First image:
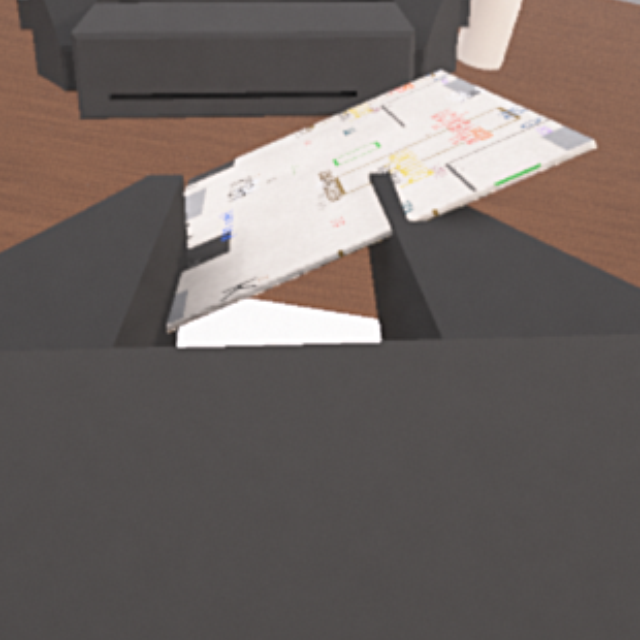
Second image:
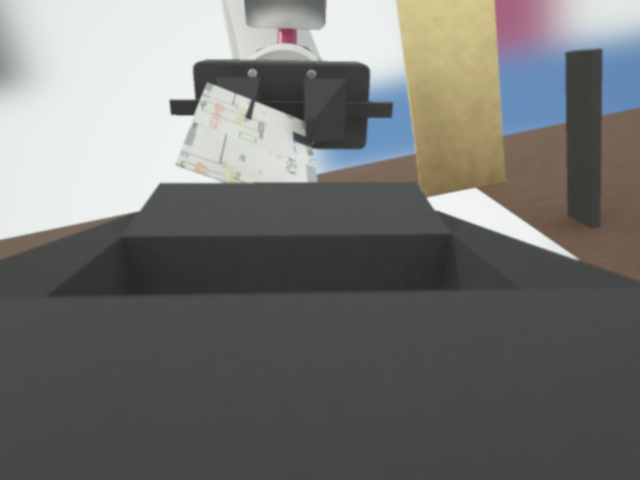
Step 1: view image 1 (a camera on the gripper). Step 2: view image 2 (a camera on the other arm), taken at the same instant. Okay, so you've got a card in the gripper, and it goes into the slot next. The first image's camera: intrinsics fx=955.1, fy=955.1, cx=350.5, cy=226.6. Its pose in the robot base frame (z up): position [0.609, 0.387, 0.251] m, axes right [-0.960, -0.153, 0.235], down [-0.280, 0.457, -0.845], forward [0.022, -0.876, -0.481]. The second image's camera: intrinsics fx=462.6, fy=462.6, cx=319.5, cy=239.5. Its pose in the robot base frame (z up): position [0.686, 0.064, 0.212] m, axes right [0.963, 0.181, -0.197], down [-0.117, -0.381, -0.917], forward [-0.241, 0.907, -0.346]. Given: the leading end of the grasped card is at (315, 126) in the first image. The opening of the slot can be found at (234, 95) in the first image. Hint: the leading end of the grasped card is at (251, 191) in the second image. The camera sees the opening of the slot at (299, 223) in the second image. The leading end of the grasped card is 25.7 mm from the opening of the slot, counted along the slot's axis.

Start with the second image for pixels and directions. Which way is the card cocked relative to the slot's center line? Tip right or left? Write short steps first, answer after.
Tip at (251, 191)
50 mm back along its center line: (257, 133)
If it were straight, that would be at (259, 150)
The difference has a component of 3.3 px left
At about 2.28 px/mm, that's 3.3 / 2.28 = 1.4 mm
Its rear end leans asin(1.4 / 50) = 2° that way, so its tip points right
Answer: right
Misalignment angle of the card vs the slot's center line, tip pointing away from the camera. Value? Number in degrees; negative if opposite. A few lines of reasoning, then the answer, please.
Tip at (251, 191)
50 mm back along its center line: (257, 133)
If it were straight, that would be at (259, 150)
The difference has a component of 17.4 px towards the camera
At about 2.22 px/mm, that's 17.4 / 2.22 = 7.8 mm
Its rear end leans asin(7.8 / 50) = 9° that way, so its tip points away from the camera
Answer: 9
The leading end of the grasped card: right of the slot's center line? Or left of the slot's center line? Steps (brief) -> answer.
Tip at (251, 191), slot at (299, 223)
Gap along the axis ≈ 25.7 mm
Pushed straight in, it lands at (245, 221)
Its miss has a component of 54.2 px left
Scale that way ≈ 3.3 px/mm
Offset = 54.2 / 3.3 = 16.4 mm
Answer: left
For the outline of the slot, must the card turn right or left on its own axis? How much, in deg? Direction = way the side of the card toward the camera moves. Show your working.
Across its tip, its midline runs from (178, 166) to (317, 213)
Matched to the slot, that would run from (177, 191) to (324, 190)
So it's rolled about 23° right
Answer: left, 23 degrees
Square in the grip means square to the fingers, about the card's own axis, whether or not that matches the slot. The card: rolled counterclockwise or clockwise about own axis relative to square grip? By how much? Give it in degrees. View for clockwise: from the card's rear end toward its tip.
counterclockwise, 23 degrees
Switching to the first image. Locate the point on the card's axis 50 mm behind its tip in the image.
(339, 176)
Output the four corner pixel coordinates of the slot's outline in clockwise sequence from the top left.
(112, 93), (353, 91), (353, 97), (112, 100)
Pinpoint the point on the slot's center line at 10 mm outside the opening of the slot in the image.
(233, 108)
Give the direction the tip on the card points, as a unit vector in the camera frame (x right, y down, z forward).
[-0.11, -0.25, 0.96]
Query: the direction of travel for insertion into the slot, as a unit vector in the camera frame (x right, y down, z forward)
[-0.09, -0.40, 0.91]
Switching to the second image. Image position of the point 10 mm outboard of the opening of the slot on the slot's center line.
(299, 210)
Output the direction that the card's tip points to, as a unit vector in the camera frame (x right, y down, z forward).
[0.07, 0.59, -0.80]
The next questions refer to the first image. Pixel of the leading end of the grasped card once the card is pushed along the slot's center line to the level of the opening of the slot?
(308, 91)
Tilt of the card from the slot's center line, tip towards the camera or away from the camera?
away
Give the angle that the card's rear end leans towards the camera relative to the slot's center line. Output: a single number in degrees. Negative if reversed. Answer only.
9
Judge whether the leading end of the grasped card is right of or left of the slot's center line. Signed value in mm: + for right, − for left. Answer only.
16.4
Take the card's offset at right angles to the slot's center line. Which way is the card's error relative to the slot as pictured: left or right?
Right
